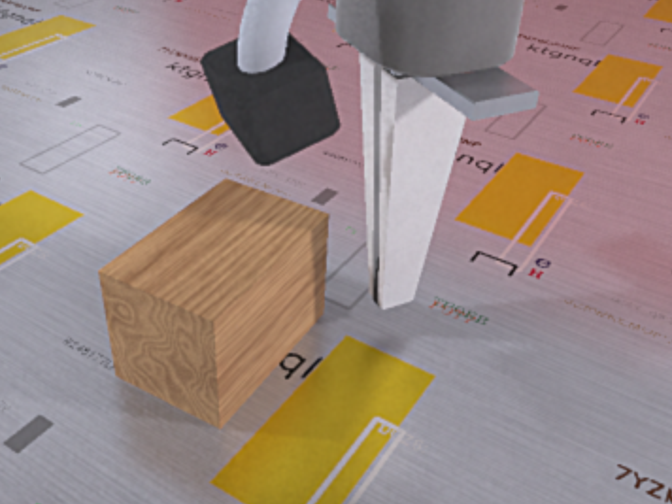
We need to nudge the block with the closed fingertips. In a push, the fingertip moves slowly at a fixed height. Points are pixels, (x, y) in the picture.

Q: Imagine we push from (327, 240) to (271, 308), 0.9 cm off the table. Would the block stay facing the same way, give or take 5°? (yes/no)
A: no

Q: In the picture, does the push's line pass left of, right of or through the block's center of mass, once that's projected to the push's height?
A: Right of it

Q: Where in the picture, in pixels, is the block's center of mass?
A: (223, 294)
